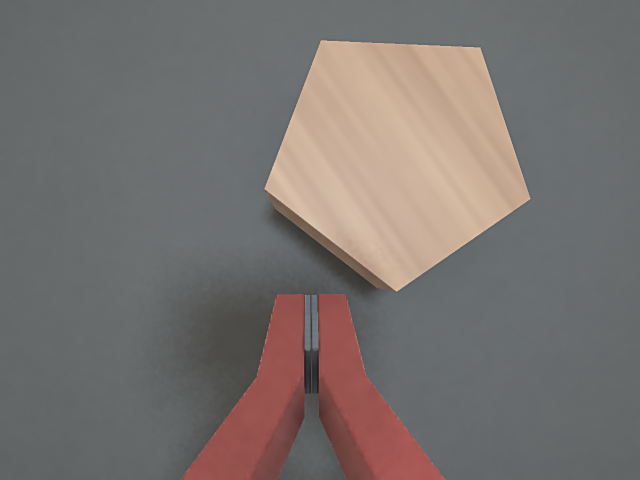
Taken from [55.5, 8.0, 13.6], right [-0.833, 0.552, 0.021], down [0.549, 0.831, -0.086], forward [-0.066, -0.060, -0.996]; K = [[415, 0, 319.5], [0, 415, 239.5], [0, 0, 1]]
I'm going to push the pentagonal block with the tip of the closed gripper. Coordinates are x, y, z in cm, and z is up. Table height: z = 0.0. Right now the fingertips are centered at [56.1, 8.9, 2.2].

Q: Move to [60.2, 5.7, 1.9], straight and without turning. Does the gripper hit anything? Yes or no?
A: No
